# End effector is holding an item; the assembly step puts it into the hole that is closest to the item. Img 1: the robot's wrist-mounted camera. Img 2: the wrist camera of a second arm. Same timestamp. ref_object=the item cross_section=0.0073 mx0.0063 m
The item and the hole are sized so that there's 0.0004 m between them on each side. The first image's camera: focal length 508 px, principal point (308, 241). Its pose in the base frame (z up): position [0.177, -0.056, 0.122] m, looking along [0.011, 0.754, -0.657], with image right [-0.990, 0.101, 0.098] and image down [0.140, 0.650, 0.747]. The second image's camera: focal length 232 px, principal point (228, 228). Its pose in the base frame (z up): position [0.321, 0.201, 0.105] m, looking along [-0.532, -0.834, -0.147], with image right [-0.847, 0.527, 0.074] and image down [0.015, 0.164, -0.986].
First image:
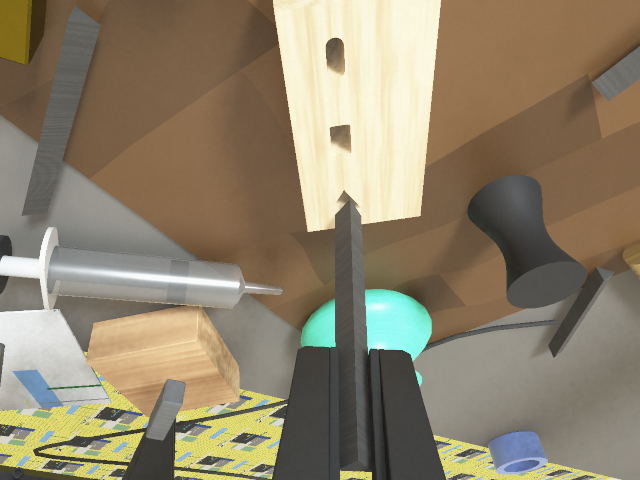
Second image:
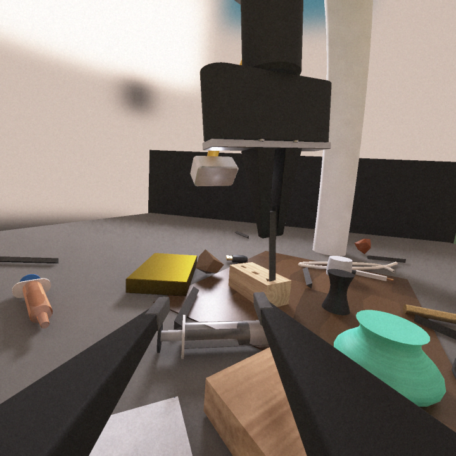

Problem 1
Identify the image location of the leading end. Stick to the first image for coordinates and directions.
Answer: (348, 210)
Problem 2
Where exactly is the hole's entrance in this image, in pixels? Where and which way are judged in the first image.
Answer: (344, 203)
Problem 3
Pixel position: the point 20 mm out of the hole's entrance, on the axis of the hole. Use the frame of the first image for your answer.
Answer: (356, 260)
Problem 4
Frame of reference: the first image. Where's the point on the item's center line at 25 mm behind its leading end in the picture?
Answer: (350, 284)
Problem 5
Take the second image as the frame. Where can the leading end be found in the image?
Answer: (271, 280)
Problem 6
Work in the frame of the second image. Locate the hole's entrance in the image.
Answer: (269, 280)
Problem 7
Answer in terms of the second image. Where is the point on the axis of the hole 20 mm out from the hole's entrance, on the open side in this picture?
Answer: (271, 260)
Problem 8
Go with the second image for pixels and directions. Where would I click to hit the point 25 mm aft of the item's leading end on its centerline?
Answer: (271, 255)
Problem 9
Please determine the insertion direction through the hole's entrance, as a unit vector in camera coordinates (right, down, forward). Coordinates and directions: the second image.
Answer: [-0.07, 0.99, 0.15]
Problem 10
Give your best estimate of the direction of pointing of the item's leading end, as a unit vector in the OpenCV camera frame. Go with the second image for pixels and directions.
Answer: [0.04, 0.98, 0.21]
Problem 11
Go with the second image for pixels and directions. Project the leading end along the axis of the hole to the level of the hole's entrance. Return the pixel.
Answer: (271, 280)
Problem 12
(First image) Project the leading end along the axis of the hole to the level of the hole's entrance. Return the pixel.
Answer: (348, 208)
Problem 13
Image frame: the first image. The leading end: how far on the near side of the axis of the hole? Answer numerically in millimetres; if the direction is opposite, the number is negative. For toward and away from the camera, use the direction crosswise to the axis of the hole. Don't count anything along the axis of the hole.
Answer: -2
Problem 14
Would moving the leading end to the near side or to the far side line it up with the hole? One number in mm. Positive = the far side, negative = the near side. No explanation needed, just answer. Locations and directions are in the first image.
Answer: -2
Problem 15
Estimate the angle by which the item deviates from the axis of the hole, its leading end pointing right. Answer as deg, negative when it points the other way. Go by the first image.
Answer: 8
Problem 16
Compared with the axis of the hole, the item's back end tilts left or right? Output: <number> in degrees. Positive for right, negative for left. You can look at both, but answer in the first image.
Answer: -8
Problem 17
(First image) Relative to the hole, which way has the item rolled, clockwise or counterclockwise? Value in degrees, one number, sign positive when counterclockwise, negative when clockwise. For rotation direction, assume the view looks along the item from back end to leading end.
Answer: -7
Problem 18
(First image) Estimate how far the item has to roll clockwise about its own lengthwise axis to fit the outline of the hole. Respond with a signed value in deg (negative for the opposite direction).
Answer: -7
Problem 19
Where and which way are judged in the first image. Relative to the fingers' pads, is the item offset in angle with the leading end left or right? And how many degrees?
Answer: 0°
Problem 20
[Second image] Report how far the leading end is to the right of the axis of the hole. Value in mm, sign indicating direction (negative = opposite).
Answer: 2
